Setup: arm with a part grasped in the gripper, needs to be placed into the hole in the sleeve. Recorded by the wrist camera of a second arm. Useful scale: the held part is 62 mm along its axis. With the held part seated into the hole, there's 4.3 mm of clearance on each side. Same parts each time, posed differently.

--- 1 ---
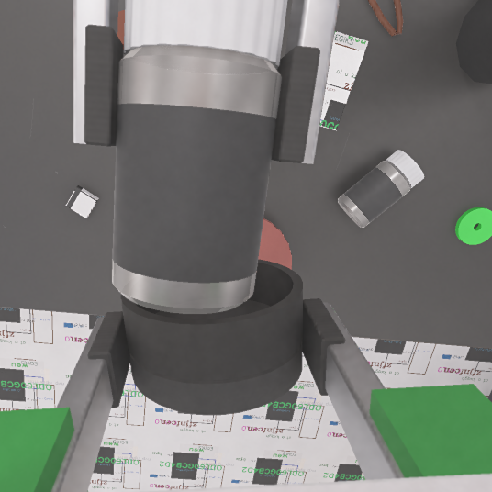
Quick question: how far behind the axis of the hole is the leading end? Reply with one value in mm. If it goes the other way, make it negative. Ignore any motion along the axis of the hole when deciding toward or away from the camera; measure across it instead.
-10

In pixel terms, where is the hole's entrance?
(210, 284)

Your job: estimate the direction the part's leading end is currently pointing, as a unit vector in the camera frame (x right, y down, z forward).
[-0.09, 0.95, 0.29]

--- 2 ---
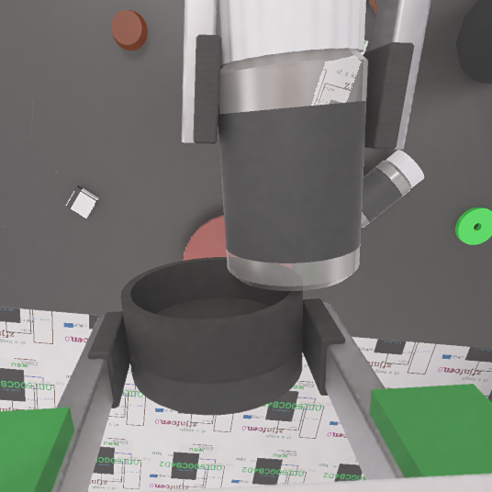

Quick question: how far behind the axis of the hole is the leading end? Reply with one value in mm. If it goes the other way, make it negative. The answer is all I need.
4

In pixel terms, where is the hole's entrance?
(210, 284)

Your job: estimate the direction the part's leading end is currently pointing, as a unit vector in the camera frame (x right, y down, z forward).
[0.09, 0.94, 0.34]

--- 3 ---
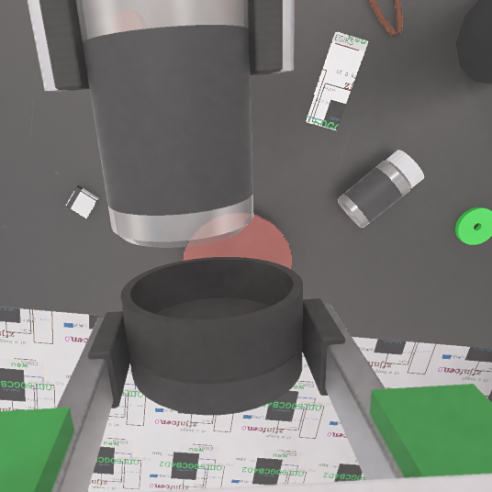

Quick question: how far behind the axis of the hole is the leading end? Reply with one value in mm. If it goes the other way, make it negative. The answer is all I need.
-4

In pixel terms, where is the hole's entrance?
(210, 284)

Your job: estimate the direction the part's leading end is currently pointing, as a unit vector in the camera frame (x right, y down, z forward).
[0.08, 0.92, 0.39]

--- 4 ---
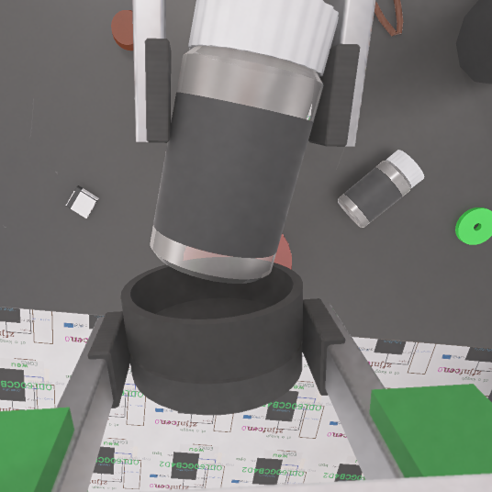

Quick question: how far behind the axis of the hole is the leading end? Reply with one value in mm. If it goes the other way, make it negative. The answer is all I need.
7

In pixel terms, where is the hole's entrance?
(210, 284)

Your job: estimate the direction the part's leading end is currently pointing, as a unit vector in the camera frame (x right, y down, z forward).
[-0.20, 0.92, 0.34]

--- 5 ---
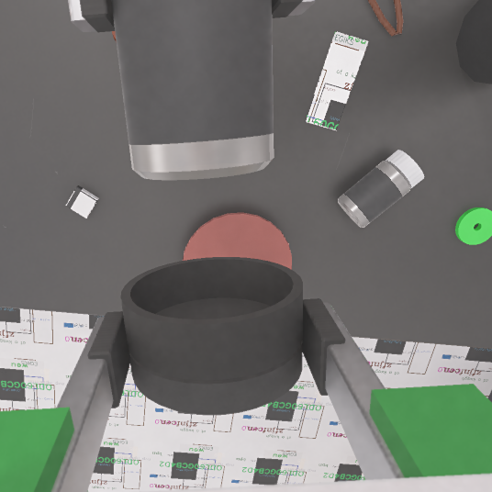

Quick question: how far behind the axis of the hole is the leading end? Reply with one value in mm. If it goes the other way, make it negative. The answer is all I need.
0

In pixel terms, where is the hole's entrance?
(210, 284)

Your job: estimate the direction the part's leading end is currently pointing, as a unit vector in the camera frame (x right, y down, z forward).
[0.08, 0.94, 0.34]

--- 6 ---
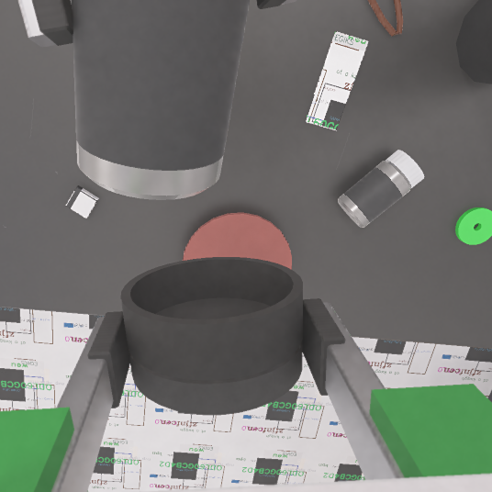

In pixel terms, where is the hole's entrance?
(210, 284)

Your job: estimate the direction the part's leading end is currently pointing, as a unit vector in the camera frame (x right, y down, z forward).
[-0.12, 0.81, 0.58]

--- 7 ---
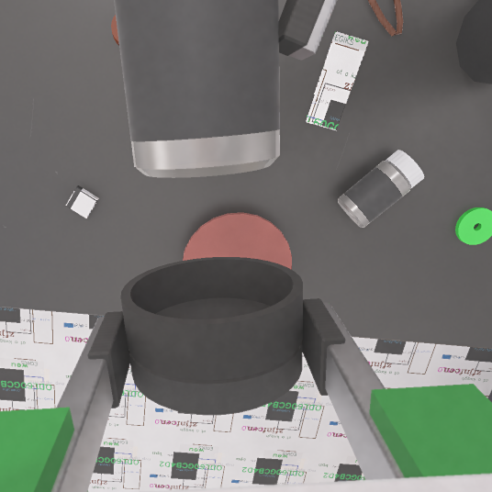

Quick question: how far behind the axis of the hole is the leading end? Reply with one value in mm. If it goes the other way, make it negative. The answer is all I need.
-3

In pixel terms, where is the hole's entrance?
(210, 284)

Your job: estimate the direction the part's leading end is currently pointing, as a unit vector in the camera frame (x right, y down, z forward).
[0.08, 0.94, 0.34]

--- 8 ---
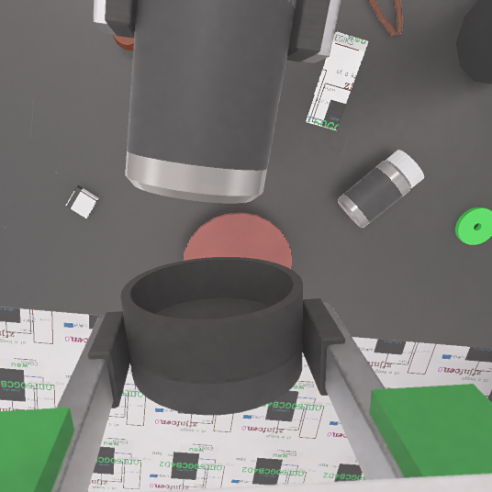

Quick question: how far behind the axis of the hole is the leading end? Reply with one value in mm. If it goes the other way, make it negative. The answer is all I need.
1

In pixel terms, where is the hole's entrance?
(210, 284)

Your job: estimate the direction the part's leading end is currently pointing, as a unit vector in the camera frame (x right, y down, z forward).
[-0.12, 0.93, 0.33]
